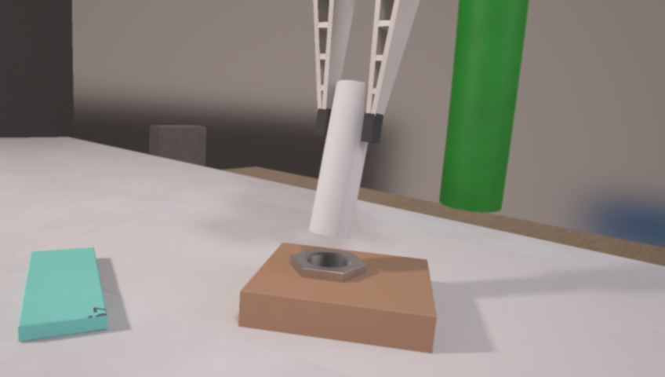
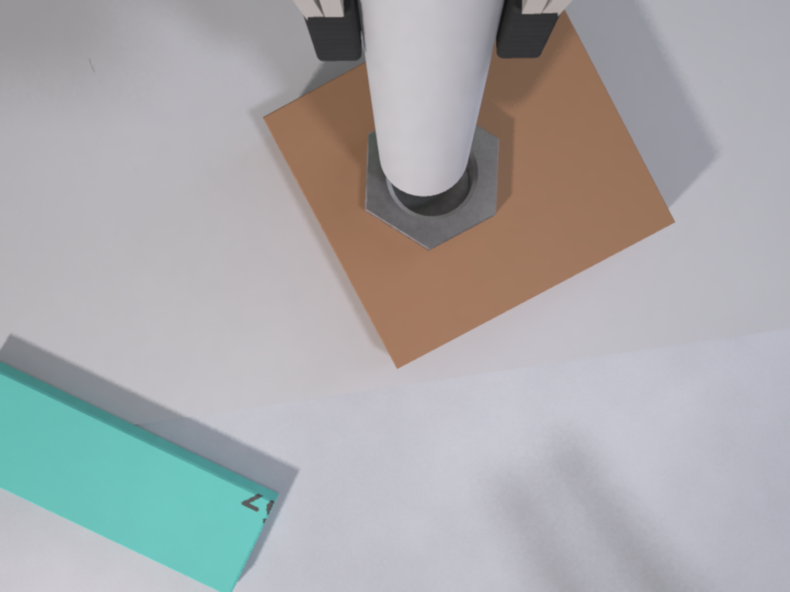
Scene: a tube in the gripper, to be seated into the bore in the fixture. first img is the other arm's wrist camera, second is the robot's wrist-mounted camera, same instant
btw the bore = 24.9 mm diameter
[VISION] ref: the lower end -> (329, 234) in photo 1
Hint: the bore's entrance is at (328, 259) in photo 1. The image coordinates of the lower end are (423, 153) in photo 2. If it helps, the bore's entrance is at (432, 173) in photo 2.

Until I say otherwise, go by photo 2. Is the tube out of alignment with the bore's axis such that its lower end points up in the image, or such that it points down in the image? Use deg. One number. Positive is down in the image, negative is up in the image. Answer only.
+12
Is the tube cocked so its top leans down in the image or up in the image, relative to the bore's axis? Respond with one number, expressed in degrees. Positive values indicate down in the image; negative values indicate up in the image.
-12
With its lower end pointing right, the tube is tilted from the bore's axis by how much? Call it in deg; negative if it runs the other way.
+1
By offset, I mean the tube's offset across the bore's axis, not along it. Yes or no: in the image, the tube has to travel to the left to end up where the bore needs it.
No
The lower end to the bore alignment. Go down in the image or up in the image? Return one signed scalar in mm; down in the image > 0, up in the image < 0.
+3.2
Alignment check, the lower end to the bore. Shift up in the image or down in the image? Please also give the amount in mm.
3.2 mm down
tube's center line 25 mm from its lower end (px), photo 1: (337, 192)
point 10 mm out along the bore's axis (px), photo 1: (329, 242)
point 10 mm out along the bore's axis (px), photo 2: (433, 167)
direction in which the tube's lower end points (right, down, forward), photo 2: [0.02, 0.17, 0.98]
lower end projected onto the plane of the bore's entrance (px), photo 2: (422, 163)
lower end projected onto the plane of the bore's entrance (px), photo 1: (327, 257)
